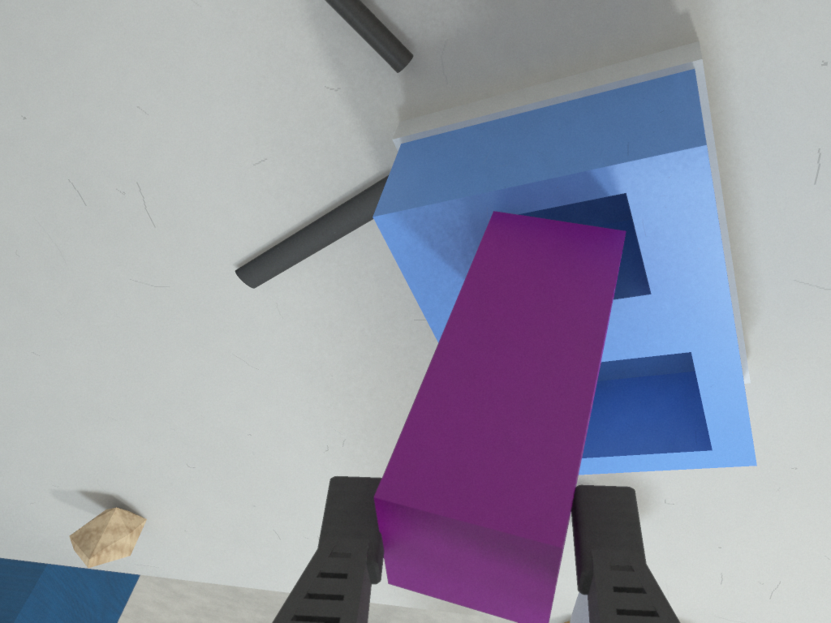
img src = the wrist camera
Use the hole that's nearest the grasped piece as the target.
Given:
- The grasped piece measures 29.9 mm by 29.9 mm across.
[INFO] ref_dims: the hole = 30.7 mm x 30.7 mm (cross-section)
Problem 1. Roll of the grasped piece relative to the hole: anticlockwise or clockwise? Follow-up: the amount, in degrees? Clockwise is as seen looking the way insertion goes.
clockwise, 19°

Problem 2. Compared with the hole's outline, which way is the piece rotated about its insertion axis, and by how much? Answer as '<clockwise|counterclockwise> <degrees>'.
clockwise 19

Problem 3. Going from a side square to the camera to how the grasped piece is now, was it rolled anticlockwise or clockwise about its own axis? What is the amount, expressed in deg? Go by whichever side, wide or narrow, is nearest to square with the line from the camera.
anticlockwise, 8°

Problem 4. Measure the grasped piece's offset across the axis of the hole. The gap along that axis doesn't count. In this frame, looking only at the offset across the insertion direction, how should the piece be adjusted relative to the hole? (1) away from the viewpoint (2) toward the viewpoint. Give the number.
2

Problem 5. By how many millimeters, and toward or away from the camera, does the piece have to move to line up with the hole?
2.7 mm toward the camera.

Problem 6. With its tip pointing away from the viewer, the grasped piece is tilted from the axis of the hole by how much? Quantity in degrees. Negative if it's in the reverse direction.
1
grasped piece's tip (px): x=552, y=270
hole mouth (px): x=573, y=257
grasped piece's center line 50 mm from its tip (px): x=504, y=434
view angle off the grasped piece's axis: 41°
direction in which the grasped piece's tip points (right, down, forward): [0.31, -0.67, 0.67]
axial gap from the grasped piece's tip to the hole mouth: 2.1 mm
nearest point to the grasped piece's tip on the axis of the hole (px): x=572, y=263
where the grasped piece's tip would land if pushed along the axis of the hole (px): x=553, y=265
